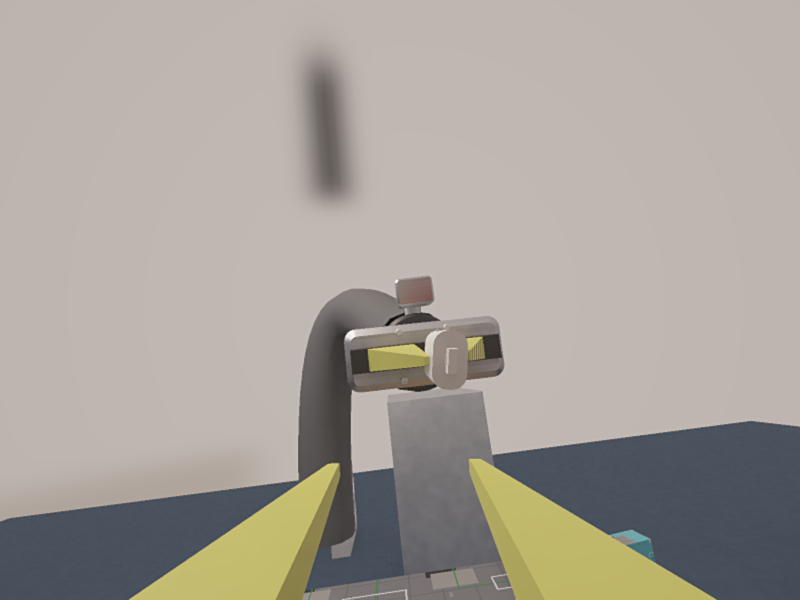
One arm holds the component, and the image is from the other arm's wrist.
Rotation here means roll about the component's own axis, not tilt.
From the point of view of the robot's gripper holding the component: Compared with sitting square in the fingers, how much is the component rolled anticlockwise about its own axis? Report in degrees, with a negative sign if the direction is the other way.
9
